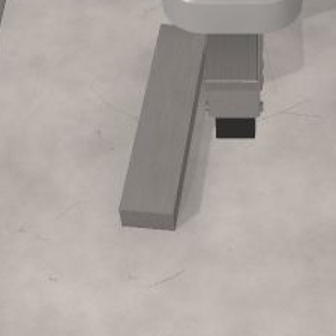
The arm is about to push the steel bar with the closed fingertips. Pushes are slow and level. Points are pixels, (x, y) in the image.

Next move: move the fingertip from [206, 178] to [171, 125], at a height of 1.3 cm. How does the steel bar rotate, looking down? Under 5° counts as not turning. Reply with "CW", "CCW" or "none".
CW
